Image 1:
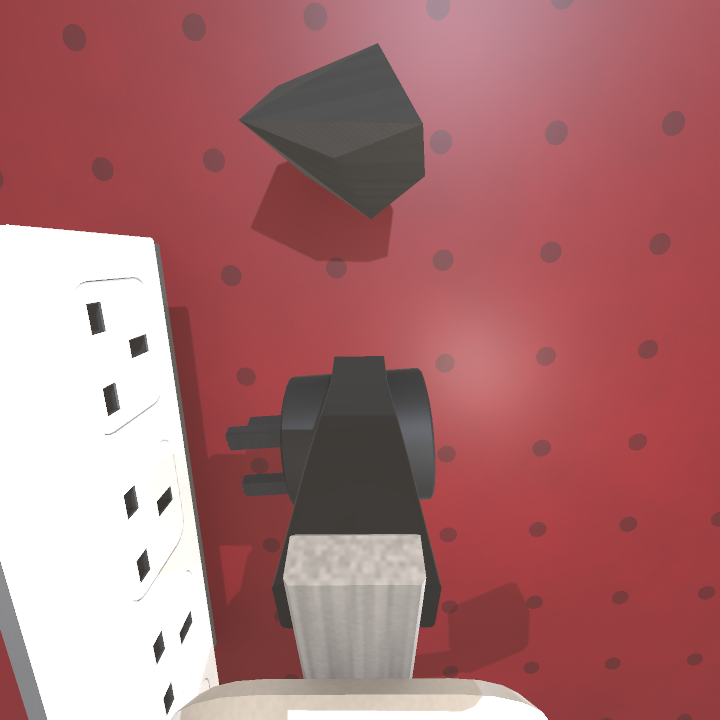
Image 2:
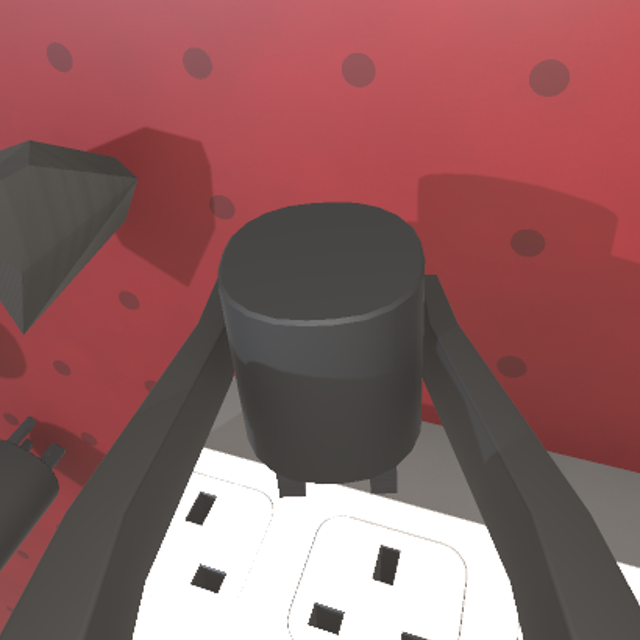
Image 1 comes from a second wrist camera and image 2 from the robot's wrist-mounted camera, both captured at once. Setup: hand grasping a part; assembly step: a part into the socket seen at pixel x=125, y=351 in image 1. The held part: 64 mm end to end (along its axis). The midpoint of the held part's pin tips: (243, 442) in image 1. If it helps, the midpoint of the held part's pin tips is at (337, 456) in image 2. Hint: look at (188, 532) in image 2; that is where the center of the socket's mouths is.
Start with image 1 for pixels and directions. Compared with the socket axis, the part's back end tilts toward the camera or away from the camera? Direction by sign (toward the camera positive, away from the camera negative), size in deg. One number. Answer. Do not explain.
1
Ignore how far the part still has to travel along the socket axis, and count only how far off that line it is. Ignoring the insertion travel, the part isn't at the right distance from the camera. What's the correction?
Bring it closer to the camera.
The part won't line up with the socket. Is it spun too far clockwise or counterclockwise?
It's spun 18° too far counterclockwise.
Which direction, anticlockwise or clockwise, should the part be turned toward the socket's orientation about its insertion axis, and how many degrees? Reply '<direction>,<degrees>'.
clockwise,18
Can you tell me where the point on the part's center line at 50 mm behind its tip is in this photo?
(385, 433)
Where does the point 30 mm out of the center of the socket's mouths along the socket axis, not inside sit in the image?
(229, 349)
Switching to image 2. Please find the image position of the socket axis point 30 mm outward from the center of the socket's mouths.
(172, 462)
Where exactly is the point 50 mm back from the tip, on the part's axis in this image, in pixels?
(325, 304)
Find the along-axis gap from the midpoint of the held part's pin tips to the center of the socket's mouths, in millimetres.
25.4 mm
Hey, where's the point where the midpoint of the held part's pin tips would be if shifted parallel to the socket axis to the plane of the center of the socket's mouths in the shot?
(338, 515)
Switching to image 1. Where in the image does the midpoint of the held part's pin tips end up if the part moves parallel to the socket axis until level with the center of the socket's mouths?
(171, 444)
